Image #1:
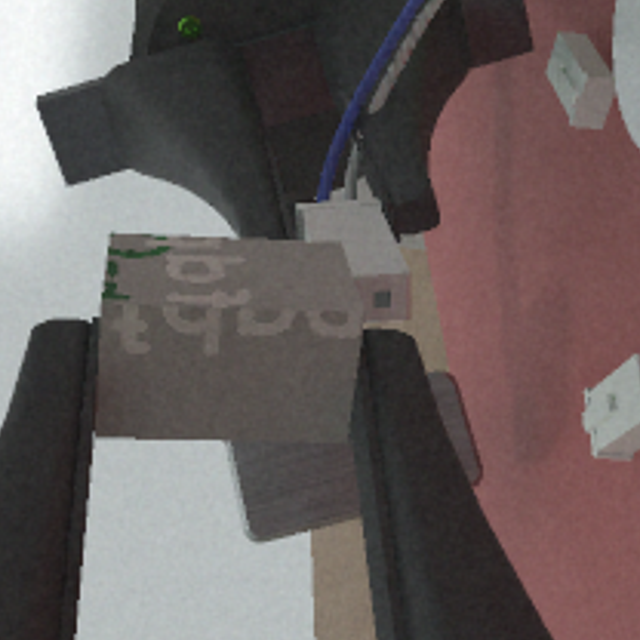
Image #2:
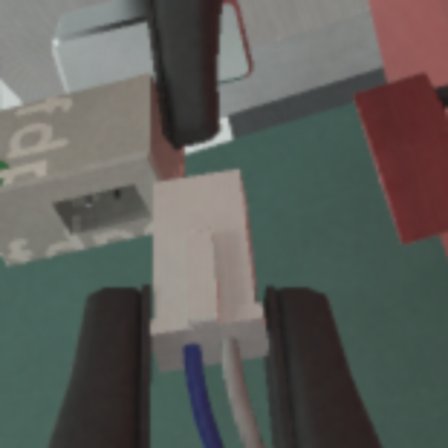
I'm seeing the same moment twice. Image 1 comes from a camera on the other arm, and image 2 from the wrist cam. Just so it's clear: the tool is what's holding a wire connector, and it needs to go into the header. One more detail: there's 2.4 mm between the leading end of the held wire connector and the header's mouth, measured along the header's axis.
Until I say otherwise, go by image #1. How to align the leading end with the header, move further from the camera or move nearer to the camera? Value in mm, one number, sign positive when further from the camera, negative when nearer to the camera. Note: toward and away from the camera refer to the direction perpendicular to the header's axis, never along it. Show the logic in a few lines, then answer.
Image #1: leading end at (365,300), header at (253,294)
Image #2: leading end at (200,191), header at (102,210)
Let g be the gap along the axis, d the offset away from image #1's camera, and s the offset to the right in image #1
s ≈ 13.3 mm
In image #1 it looks -2.9 mm out along the axis: 0.52 g - 0.85 d + 0.09 s = -2.9
In image #2 it looks -2.8 mm out along the axis: 0.77 g - 0.64 d - 0.05 s = -2.8
Solving: g = 2.5 mm, d = 6.4 mm
So: -6.4
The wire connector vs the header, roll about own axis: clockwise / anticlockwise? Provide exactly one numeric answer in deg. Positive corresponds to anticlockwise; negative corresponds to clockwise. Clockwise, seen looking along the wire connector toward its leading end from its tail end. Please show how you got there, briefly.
Across its leading end, its midline runs from (320,303) to (410,297)
Matched to the header, that would run from (321,298) to (410,302)
So it's rolled about 7° clockwise
So: -7
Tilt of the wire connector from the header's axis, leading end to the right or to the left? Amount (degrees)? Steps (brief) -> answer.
Leading end at (365,300)
20 mm back along its center line: (343,233)
If it were straight, that would be at (340,227)
The difference has a component of 1.4 px to the right
At about 6.86 px/mm, that's 1.4 / 6.86 = 0.2 mm
Its tail end leans asin(0.2 / 20) = 1° that way, so its leading end points to the left
So: 1 degree left
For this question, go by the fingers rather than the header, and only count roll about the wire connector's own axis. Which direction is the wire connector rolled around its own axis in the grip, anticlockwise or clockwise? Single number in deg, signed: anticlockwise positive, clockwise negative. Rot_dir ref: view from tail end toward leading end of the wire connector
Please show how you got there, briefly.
Across its leading end, its midline runs from (320,303) to (410,297)
Square in the fingers, that would run from (322,313) to (409,288)
So it's rolled about 13° anticlockwise
So: 13
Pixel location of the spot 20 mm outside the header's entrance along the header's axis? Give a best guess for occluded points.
(242,219)
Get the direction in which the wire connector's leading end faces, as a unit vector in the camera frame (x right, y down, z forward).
[0.06, 0.27, -0.96]
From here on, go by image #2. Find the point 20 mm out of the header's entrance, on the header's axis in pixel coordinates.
(94,338)
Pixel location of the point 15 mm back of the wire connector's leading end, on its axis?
(206,282)
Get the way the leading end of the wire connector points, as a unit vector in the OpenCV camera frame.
[-0.07, -0.59, 0.81]
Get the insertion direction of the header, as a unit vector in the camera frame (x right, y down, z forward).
[-0.06, -0.63, 0.77]
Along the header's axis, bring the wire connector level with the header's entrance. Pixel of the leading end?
(199,178)
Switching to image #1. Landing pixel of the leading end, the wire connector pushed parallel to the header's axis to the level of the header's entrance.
(369,311)
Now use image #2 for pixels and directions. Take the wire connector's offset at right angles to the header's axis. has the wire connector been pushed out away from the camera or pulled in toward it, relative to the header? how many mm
pulled in toward the camera, 6.5 mm
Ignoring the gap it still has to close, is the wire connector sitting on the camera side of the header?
Yes
